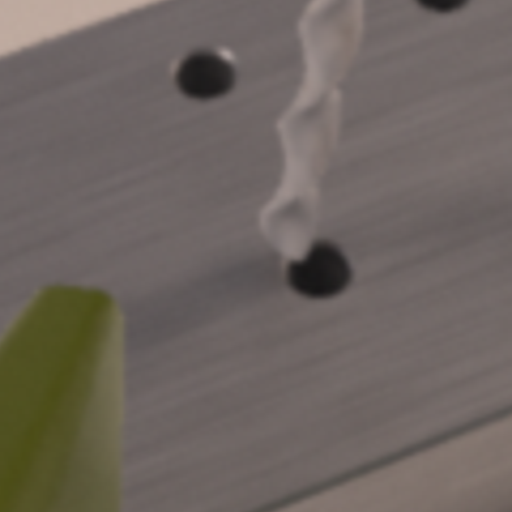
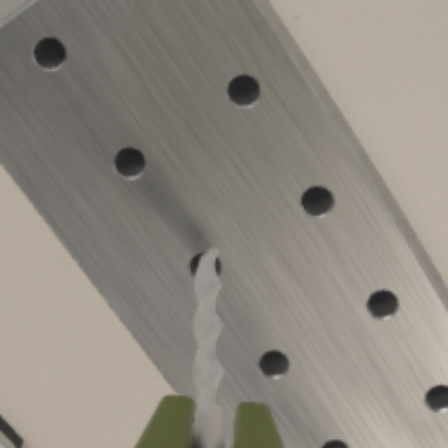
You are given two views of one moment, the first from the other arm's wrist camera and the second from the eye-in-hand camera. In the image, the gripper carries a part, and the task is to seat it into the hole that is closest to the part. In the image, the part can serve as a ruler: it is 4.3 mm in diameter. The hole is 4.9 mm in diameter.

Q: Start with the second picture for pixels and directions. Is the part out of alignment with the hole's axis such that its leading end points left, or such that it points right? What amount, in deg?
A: left, 2.7°
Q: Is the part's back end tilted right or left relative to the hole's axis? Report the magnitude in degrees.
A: right, 2.7°
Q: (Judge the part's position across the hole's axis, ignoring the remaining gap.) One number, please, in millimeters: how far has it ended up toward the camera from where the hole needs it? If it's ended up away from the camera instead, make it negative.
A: +2.7 mm
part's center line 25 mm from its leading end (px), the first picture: (332, 18)
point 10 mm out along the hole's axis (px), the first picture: (317, 187)
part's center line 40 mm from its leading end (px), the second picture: (208, 423)
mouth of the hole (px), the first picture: (318, 268)
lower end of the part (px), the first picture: (283, 241)
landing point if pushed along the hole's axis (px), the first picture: (284, 257)
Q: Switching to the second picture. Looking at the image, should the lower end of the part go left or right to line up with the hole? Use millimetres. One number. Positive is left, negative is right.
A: 0.5
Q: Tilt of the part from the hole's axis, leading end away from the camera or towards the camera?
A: towards
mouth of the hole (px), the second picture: (204, 267)
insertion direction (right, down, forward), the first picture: [0.02, 0.60, 0.80]
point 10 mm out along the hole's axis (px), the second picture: (202, 294)
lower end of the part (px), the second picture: (208, 257)
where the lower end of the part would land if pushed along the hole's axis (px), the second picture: (209, 252)
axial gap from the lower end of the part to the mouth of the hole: 2.1 mm
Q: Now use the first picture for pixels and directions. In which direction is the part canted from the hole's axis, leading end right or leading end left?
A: left
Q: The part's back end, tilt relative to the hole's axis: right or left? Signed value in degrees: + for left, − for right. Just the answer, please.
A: -8.2
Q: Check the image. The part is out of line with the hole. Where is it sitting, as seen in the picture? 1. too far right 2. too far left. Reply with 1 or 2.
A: 2
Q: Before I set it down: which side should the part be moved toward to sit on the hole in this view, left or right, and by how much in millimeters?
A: Right, 2.5 millimeters
